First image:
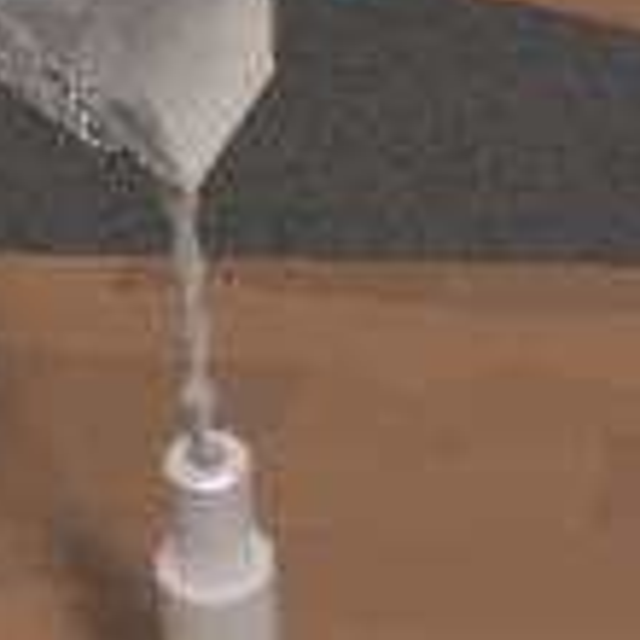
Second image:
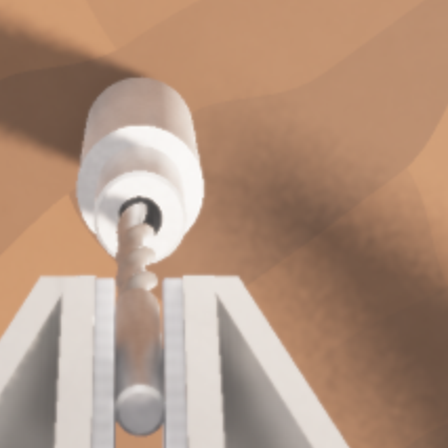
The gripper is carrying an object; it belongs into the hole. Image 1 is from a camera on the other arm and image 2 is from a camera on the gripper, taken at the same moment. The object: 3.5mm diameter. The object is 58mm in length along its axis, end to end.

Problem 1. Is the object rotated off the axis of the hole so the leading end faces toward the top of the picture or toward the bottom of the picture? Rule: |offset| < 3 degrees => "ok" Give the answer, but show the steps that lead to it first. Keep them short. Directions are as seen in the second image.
Leading end at [134, 219]
50 mm back along its center line: [139, 375]
If it were straight, that would be at [133, 357]
The difference has a component of 17.8 px toward the bottom of the picture
At about 14.15 px/mm, that's 17.8 / 14.15 = 1.3 mm
Its back end leans asin(1.3 / 50) = 1° that way, so its leading end points toward the top of the picture
Final answer: ok
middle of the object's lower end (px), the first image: [202, 453]
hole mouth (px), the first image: [206, 456]
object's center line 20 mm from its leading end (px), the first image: [188, 308]
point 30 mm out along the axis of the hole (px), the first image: [188, 226]
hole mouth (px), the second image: [140, 218]
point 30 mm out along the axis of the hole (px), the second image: [140, 291]
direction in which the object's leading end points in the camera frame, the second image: [-0.01, -0.04, 1.00]
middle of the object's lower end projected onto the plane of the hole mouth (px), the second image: [134, 218]
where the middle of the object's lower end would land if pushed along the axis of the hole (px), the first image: [202, 454]
